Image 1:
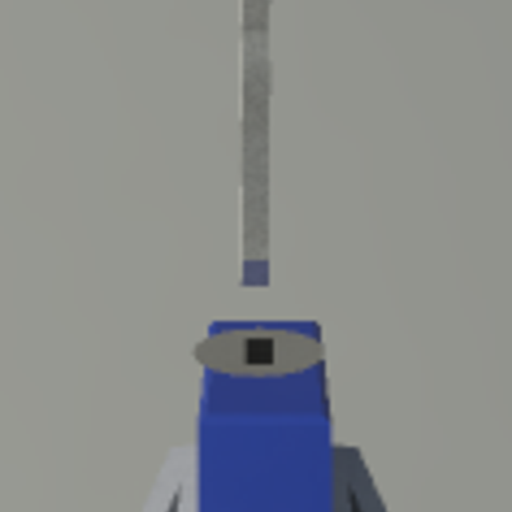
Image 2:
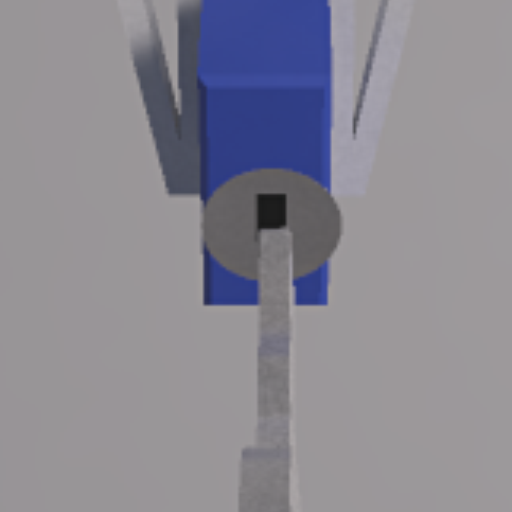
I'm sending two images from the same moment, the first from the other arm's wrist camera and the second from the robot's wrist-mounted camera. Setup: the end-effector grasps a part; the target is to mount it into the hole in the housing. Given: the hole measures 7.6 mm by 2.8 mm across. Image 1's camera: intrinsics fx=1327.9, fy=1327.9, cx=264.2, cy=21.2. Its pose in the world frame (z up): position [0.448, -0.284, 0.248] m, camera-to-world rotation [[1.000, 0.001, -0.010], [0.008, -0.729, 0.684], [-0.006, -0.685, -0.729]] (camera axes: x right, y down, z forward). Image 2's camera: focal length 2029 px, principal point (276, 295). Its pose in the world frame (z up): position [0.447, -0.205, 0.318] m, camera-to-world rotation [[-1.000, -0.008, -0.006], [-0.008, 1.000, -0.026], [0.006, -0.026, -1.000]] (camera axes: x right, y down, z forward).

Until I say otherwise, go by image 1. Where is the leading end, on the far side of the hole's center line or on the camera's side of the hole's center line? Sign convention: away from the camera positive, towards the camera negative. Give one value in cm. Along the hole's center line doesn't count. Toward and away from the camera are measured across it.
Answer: -0.5
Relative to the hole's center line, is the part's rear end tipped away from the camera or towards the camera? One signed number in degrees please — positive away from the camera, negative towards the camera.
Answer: 3
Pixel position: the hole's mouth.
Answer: (259, 351)
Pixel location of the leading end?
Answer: (254, 283)
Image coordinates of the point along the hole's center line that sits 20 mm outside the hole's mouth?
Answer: (259, 158)
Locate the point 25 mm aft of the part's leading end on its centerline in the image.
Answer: (254, 26)
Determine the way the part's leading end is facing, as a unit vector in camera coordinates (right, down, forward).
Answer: [0.00, 1.00, 0.07]
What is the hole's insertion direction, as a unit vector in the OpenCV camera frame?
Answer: [0.00, 0.99, 0.12]
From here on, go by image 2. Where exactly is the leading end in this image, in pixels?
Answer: (276, 238)
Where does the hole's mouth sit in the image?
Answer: (271, 226)
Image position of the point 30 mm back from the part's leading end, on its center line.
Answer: (276, 482)
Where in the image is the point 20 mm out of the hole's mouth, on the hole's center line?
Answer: (271, 364)
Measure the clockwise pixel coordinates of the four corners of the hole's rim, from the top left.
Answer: (256, 193), (286, 193), (286, 258), (256, 258)
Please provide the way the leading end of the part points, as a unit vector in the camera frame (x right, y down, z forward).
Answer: [0.00, -0.66, 0.75]
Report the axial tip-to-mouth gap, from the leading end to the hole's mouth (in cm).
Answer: 0.9 cm
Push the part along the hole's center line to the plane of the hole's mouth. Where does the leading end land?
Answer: (276, 180)
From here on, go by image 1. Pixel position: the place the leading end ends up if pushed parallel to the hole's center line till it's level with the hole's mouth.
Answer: (254, 371)
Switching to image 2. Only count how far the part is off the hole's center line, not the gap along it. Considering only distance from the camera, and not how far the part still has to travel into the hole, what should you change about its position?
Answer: Move it farther from the camera
